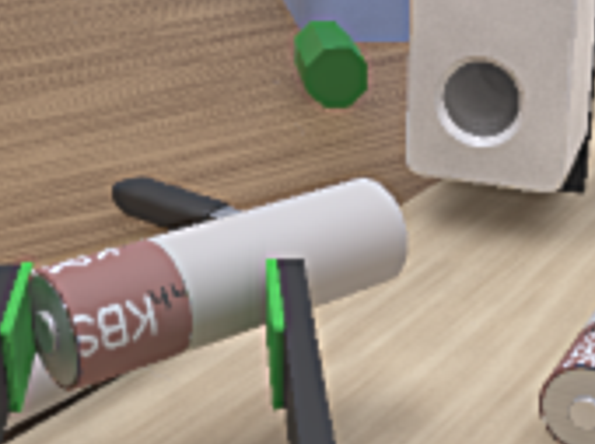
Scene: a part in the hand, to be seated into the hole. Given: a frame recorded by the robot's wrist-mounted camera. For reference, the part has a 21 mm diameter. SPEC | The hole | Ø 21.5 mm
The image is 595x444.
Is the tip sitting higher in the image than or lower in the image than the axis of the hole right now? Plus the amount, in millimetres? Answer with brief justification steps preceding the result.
Tip at (373, 230), hole at (479, 101)
Gap along the axis ≈ 92.7 mm
Pushed straight in, it lands at (483, 97)
Its miss has a component of 5.1 px up in the image
Scale that way ≈ 3.56 px/mm
Offset = 5.1 / 3.56 = 1.4 mm
Answer: higher, 1.4 mm

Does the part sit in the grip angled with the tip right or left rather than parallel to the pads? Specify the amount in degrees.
right, 57°

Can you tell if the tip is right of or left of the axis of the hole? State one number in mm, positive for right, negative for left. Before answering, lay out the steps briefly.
Tip at (373, 230), hole at (479, 101)
Gap along the axis ≈ 92.7 mm
Pushed straight in, it lands at (483, 97)
Its miss has a component of 3.3 px right
Scale that way ≈ 3.64 px/mm
Offset = 3.3 / 3.64 = 0.9 mm
Answer: 0.9
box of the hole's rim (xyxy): [441, 63, 518, 139]
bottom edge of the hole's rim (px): (477, 139)
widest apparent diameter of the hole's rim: 80 px
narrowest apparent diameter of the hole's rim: 74 px
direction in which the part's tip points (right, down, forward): [0.82, -0.18, 0.54]
